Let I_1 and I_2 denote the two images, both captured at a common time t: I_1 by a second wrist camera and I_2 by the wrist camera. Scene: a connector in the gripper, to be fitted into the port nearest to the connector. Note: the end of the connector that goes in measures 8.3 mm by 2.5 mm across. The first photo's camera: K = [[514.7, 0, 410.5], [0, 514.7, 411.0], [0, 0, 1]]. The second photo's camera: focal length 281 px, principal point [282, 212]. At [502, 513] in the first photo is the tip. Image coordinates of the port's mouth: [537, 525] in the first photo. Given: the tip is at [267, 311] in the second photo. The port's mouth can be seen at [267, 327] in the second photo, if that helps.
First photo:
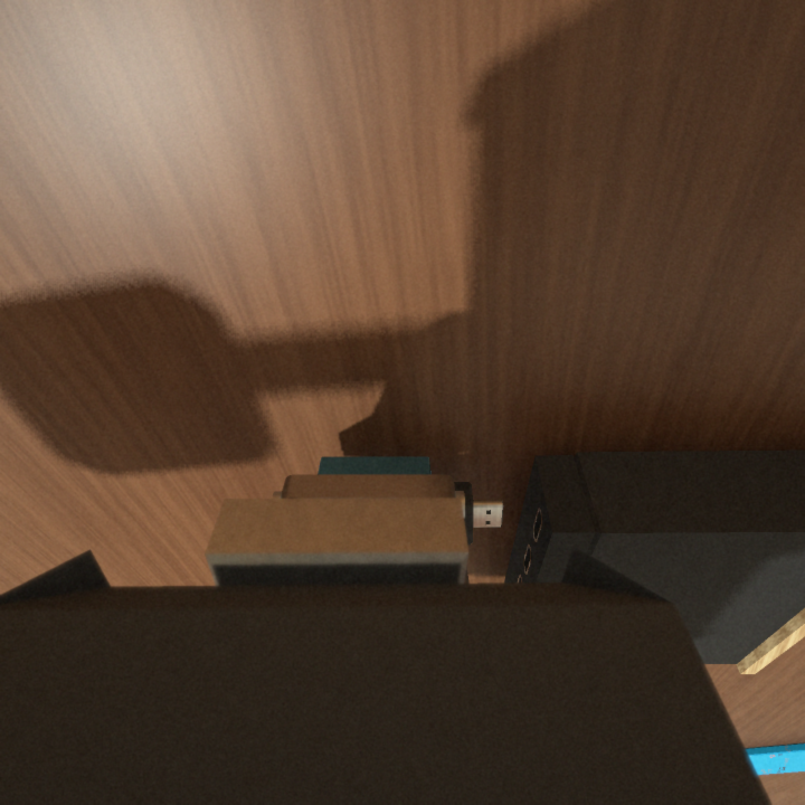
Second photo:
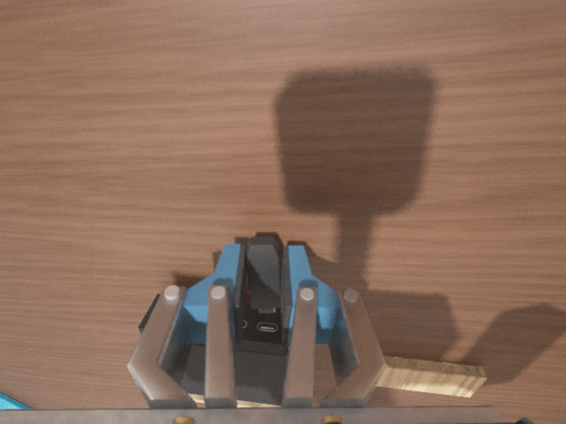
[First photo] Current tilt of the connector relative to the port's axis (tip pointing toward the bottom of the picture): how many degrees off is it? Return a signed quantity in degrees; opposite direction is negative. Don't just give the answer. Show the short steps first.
Tip at [502, 513]
10 mm back along its center line: [459, 513]
If it were straight, that would be at [459, 513]
The difference has a component of 0.2 px toward the bottom of the picture
At about 4.35 px/mm, that's 0.2 / 4.35 = 0.0 mm
Its tail end leans asin(0.0 / 10) = 0° that way
Final answer: 0
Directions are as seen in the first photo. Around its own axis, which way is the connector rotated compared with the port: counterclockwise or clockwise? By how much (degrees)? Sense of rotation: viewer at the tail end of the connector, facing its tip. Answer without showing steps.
8° counterclockwise
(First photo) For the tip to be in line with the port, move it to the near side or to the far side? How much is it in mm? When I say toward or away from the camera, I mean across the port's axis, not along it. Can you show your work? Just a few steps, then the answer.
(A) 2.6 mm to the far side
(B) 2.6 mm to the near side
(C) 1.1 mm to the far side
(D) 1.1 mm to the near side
The first photo: tip at [502, 513], port at [537, 525]
The second photo: tip at [267, 311], port at [267, 327]
Let g be the gap along the axis, d the offset away from the first photo's camera, and s the offset downward in the first photo
s ≈ -2.8 mm
In the first photo it looks 7.9 mm out along the axis: 0.97 g + 0.22 d = 7.9
In the second photo it looks 0.0 mm across the axis (right is positive): -0.74 d - 0.68 s = 0.0
Solving: g = 7.6 mm, d = 2.6 mm
Final answer: B
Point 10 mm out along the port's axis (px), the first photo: [493, 525]
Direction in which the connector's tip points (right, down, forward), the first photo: [1.00, -0.02, -0.06]
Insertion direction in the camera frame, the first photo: [1.00, -0.01, -0.01]
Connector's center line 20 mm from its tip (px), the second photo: [264, 283]
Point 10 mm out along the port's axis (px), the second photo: [267, 315]
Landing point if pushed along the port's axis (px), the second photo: [267, 320]
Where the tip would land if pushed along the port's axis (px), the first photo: [534, 512]
